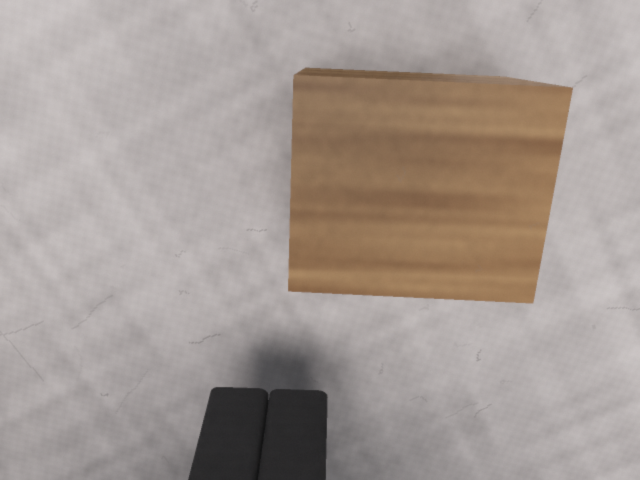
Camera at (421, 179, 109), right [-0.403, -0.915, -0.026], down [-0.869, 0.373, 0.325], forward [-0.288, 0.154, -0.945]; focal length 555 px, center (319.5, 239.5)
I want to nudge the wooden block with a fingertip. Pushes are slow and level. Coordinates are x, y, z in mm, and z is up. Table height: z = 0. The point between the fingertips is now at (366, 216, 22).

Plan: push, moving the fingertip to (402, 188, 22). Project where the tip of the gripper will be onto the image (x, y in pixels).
(330, 187)

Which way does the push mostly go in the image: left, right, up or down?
up

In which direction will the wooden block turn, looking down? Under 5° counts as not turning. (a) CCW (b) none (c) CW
c
